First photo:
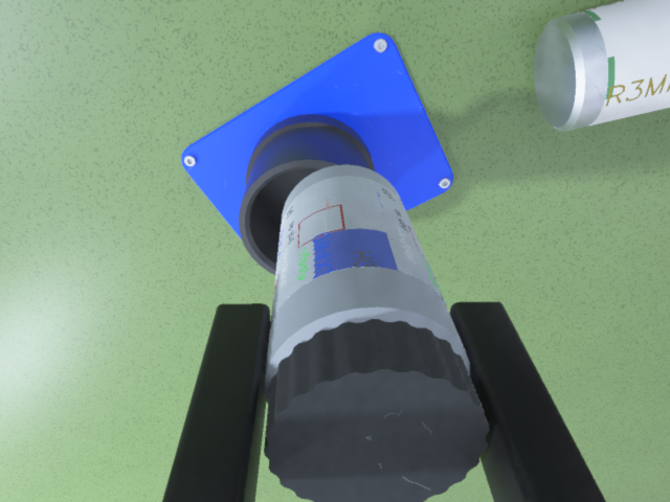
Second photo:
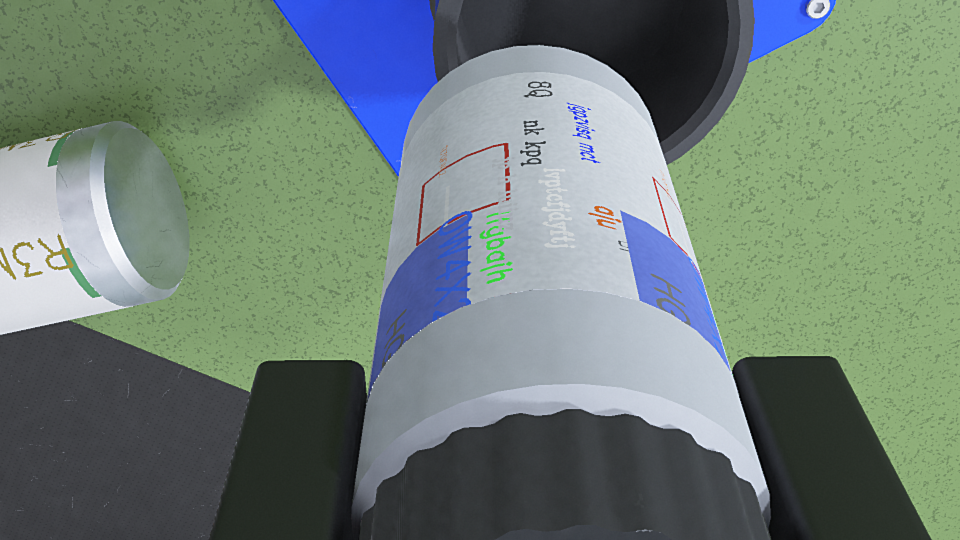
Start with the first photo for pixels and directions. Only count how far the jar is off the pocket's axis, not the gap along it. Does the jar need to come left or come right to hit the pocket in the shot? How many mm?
Left, 12.0 mm
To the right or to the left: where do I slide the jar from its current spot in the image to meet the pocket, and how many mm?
To the left, 12.0 mm
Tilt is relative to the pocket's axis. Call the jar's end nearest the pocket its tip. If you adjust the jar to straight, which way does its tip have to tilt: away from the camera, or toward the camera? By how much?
Toward the camera, 2 degrees
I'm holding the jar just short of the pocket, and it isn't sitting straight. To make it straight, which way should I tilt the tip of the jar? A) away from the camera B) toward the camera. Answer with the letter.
B
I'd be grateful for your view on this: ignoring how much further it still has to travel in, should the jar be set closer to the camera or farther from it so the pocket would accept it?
farther
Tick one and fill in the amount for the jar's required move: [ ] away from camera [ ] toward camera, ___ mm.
Away from camera, 12.2 mm
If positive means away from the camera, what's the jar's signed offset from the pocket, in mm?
-12.2 mm
